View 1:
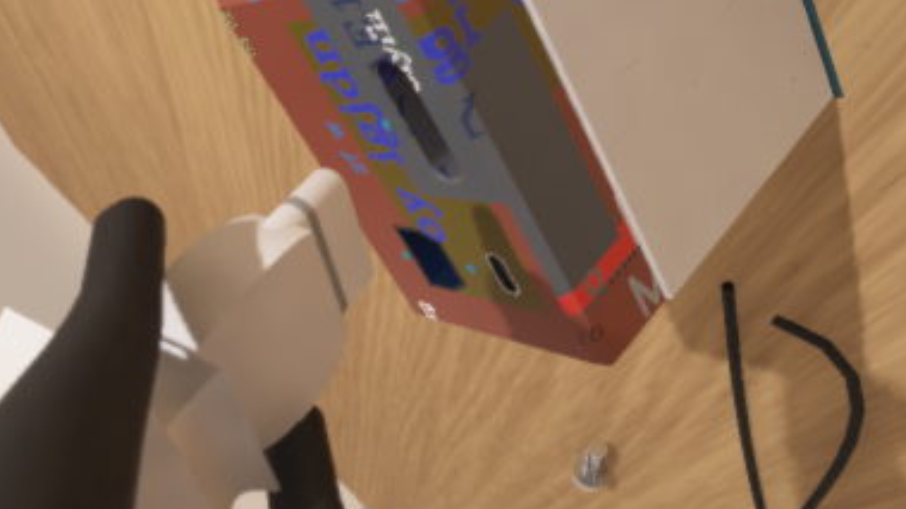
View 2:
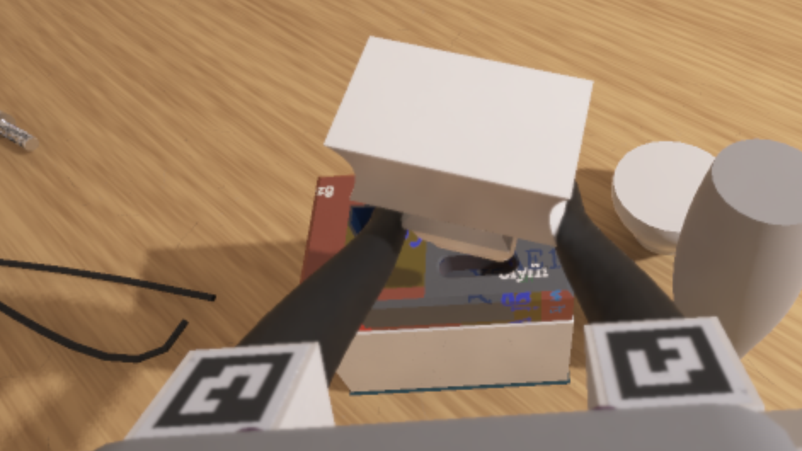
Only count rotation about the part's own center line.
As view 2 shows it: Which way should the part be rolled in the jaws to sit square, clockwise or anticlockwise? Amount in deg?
16° anticlockwise
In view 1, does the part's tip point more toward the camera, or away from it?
Away
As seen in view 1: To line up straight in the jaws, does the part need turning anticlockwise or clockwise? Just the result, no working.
Anticlockwise
